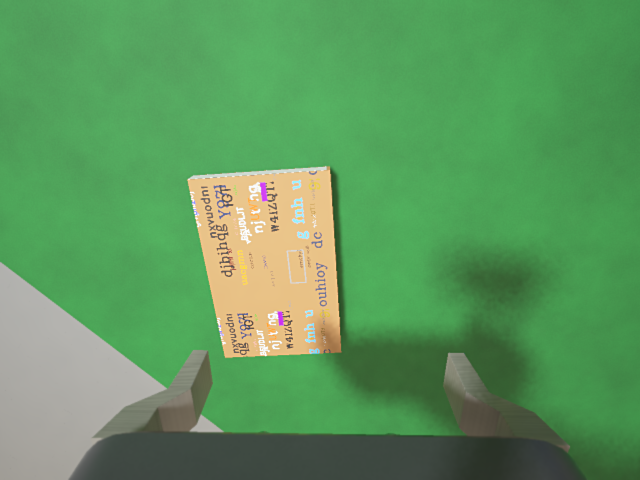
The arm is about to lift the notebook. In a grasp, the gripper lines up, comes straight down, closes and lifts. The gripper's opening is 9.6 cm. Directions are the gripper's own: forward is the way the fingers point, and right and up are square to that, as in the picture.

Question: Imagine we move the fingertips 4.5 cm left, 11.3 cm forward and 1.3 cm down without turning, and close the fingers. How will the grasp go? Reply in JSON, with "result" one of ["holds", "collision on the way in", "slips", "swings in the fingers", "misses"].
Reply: {"result": "collision on the way in"}

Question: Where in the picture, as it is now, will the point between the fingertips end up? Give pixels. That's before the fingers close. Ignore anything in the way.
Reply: (263, 269)

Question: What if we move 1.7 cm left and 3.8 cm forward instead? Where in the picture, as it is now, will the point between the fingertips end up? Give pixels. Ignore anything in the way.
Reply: (293, 315)

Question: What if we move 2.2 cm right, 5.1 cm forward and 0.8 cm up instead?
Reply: (368, 287)

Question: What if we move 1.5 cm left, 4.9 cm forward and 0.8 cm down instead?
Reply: (300, 316)

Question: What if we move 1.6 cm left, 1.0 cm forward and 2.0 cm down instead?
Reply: (291, 388)

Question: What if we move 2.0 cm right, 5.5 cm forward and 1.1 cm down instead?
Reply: (363, 315)

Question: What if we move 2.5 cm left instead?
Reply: (266, 367)

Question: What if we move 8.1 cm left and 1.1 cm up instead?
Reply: (124, 345)

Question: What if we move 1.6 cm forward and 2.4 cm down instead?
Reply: (327, 384)
